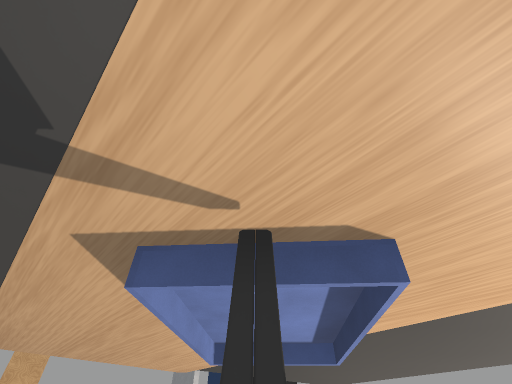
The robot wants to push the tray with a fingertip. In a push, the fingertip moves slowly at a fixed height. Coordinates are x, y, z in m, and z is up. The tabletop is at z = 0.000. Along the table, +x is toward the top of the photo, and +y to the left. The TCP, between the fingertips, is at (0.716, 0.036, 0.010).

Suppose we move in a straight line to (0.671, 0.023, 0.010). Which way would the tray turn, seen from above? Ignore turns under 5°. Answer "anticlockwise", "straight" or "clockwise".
straight
